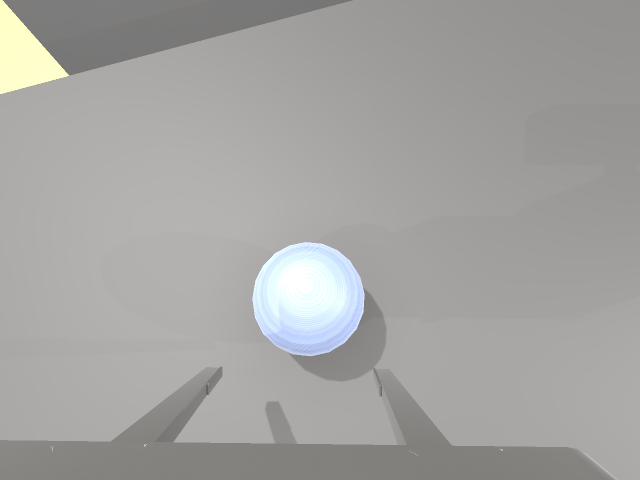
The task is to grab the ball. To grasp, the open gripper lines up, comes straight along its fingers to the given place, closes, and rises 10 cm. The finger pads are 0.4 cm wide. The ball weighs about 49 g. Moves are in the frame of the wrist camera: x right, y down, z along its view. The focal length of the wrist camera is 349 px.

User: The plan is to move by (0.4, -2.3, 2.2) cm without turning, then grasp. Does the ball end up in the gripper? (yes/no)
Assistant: yes

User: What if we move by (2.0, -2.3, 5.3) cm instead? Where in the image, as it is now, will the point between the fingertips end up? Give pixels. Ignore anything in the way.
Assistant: (338, 296)

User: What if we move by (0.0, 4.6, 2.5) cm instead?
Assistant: (300, 447)

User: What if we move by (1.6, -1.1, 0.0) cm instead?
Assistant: (337, 344)

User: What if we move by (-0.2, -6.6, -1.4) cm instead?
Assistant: (289, 207)

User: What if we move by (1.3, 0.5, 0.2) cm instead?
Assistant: (329, 383)

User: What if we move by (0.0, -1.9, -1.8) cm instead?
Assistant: (294, 336)
